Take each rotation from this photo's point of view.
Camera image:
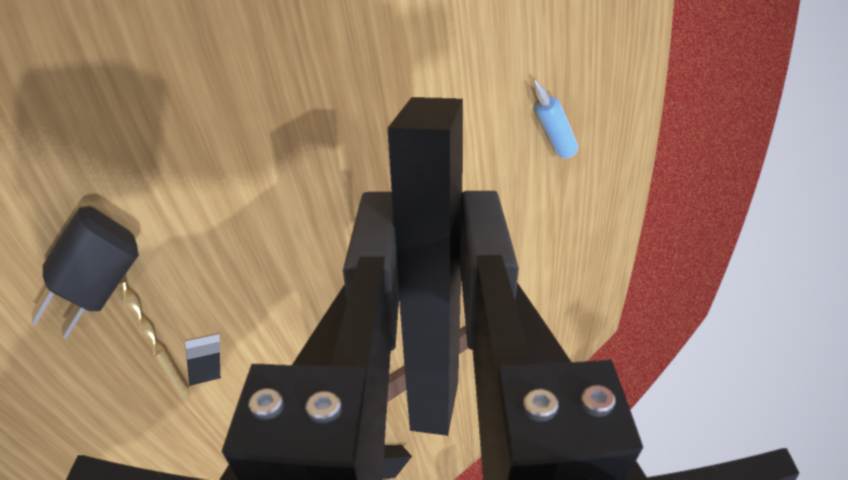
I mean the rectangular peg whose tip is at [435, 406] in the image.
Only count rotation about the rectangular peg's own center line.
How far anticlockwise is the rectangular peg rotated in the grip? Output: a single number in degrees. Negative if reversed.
-11

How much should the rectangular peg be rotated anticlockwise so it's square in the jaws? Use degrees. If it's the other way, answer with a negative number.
11
